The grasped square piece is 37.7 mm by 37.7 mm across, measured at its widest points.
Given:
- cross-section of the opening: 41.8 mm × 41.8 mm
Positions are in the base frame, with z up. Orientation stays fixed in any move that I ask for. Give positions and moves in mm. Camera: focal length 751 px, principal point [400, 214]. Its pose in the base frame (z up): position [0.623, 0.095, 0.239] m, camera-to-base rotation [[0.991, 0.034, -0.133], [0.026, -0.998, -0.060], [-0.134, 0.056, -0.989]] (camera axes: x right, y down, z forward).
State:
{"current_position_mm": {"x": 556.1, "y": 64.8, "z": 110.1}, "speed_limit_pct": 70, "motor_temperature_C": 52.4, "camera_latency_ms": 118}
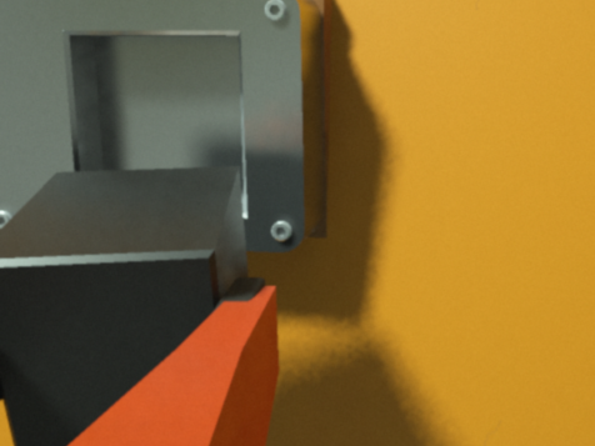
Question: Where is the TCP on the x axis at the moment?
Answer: 556.1 mm
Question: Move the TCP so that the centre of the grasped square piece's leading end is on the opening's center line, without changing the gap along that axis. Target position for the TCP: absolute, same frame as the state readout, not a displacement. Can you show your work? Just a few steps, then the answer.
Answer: Now at {"x": 556.1, "y": 64.8, "z": 110.1}
Move by {"x": -7.3, "y": 25.6, "z": 3.8}
x: 556.1 - 7.3 = 548.8
y: 64.8 + 25.6 = 90.4
z: 110.1 + 3.8 = 113.9
=> {"x": 548.8, "y": 90.4, "z": 113.9}
